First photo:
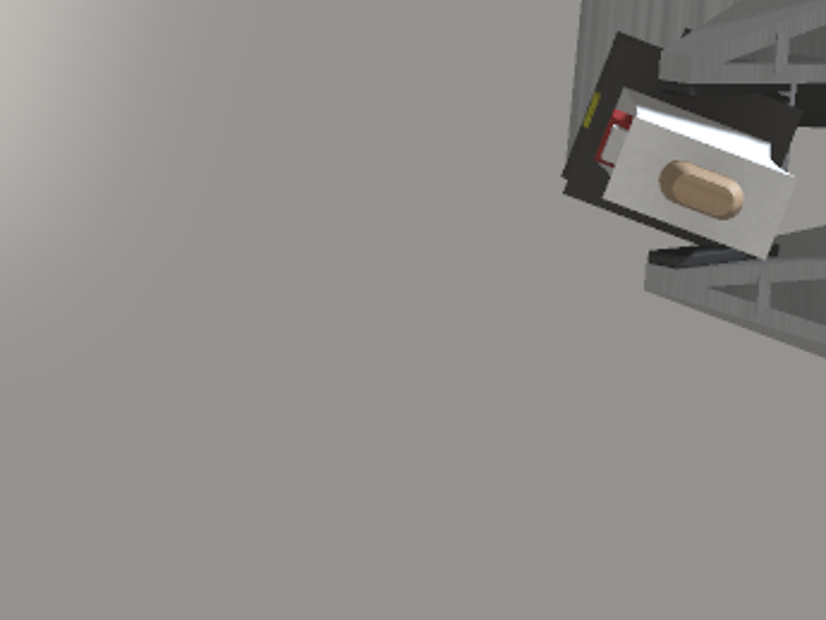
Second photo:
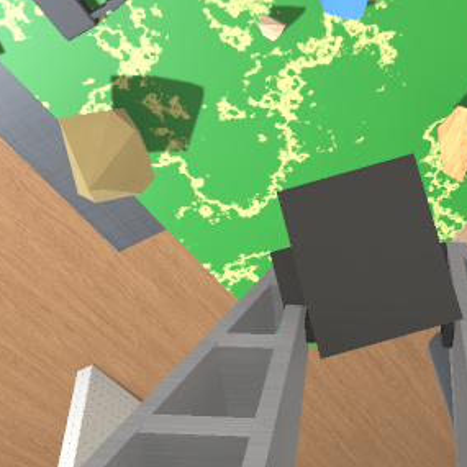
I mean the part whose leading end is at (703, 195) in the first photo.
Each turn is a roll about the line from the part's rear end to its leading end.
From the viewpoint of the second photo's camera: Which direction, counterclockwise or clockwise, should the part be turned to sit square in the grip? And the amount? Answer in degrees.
clockwise, 17°
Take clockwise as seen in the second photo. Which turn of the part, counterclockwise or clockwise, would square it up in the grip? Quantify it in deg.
clockwise, 17°
